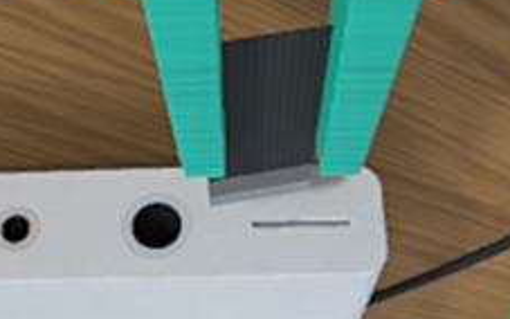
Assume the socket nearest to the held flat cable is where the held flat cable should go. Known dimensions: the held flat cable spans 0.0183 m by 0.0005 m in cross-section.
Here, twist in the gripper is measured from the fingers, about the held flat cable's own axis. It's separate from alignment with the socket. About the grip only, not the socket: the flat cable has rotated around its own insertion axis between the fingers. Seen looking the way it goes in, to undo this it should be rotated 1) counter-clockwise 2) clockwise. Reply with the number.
2

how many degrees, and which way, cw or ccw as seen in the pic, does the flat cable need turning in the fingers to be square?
10° cw

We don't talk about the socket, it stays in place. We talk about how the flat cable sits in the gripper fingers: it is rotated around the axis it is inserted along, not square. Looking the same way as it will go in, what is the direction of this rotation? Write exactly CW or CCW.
CCW

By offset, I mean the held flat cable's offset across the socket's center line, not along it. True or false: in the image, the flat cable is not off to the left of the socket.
False

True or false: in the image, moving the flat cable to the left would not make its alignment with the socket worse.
False

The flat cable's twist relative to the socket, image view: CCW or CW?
CCW

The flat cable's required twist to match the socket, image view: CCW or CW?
CW
